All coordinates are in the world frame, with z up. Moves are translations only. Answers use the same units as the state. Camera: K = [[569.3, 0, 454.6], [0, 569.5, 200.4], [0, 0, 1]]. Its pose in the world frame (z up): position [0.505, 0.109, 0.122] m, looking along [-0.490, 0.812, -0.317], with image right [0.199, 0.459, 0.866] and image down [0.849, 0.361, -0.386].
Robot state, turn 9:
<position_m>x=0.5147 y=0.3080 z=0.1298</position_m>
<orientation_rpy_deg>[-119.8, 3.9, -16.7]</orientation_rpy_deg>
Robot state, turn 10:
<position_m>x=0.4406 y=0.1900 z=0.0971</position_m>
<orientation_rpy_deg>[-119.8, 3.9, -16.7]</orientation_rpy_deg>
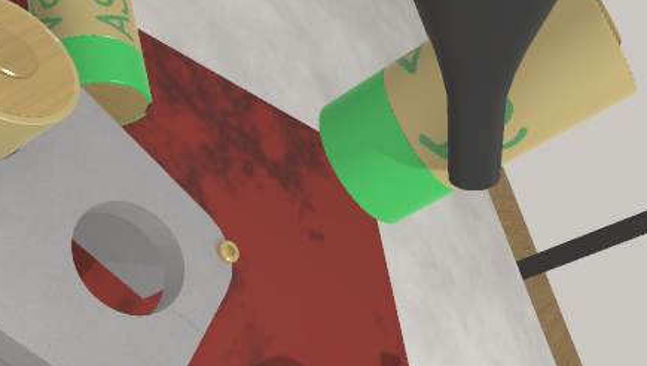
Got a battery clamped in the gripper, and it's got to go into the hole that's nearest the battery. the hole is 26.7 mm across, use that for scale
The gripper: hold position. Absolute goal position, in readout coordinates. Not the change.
x=0.4406 y=0.1900 z=0.0971
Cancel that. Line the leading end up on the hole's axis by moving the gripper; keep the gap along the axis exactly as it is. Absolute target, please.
x=0.4392 y=0.1850 z=0.0971
